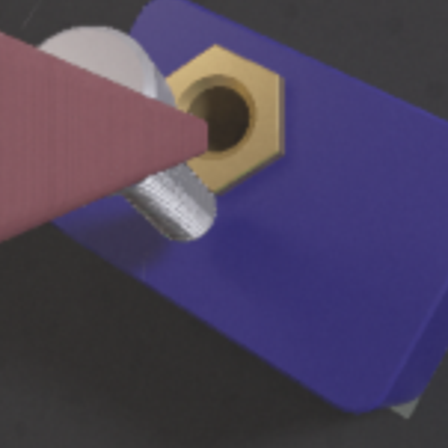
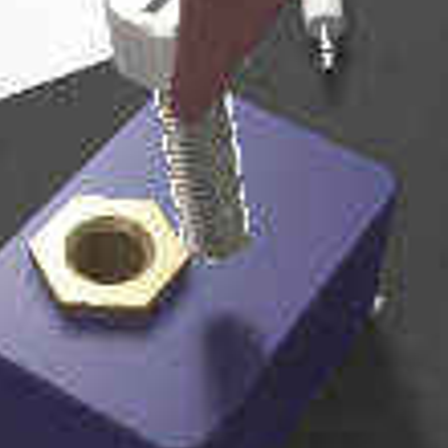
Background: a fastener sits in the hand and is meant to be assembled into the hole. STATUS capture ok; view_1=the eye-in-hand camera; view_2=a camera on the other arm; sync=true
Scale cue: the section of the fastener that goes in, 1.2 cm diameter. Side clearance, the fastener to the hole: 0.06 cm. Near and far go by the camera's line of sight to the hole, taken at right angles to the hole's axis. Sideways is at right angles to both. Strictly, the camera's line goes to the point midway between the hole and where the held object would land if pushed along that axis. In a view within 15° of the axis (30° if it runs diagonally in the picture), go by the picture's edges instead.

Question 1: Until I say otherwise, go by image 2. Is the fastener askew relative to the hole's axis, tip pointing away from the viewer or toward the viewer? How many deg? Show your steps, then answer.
Tip at (216, 241)
20 mm back along its center line: (202, 155)
If it were straight, that would be at (223, 161)
The difference has a component of 7.3 px away from the viewer
At about 4.3 px/mm, that's 7.3 / 4.3 = 1.7 mm
Its back end leans asin(1.7 / 20) = 5° that way, so its tip points toward the viewer
Final answer: Toward, 5°
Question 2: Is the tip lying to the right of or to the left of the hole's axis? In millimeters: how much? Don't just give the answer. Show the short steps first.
Tip at (216, 241), hole at (109, 249)
Gap along the axis ≈ 7.1 mm
Pushed straight in, it lands at (214, 267)
Its miss has a component of 105.5 px to the right
Scale that way ≈ 5.61 px/mm
Offset = 105.5 / 5.61 = 18.8 mm
Final answer: Right, 18.8 mm
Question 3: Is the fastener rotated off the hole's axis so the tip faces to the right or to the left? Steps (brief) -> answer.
Tip at (216, 241)
20 mm back along its center line: (202, 155)
If it were straight, that would be at (223, 161)
The difference has a component of 20.9 px to the left
At about 6.01 px/mm, that's 20.9 / 6.01 = 3.5 mm
Its back end leans asin(3.5 / 20) = 10° that way, so its tip points to the right
Final answer: Right
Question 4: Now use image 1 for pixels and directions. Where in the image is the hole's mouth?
(213, 117)
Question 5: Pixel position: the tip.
(185, 211)
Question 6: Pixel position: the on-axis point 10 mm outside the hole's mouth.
(195, 106)
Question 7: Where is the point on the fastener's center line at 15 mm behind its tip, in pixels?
(160, 185)
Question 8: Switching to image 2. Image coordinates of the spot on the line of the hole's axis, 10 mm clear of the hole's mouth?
(110, 211)
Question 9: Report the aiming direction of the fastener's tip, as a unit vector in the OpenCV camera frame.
[0.11, 0.77, 0.63]
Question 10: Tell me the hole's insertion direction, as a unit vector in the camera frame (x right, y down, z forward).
[-0.07, 0.71, 0.70]
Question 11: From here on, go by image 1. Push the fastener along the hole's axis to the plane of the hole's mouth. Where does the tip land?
(199, 216)
